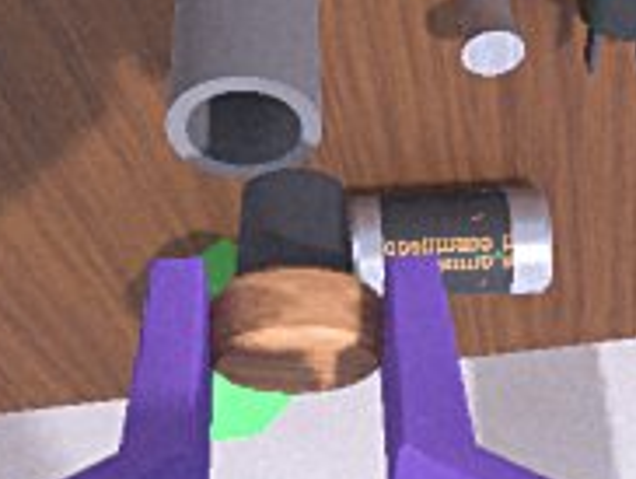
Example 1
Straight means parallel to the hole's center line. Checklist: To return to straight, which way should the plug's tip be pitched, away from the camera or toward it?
The tip should be pitched 7° away from the camera.
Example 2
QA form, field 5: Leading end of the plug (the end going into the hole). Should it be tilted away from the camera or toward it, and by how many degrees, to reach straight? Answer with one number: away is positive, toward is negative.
7°
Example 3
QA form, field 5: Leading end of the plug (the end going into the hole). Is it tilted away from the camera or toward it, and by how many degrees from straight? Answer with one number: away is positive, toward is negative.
-7°
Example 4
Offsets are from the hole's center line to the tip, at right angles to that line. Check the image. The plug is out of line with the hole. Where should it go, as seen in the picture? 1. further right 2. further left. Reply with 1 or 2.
2
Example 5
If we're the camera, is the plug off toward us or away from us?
away from us
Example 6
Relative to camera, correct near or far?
Near
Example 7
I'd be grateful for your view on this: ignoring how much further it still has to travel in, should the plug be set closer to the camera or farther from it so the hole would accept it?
closer
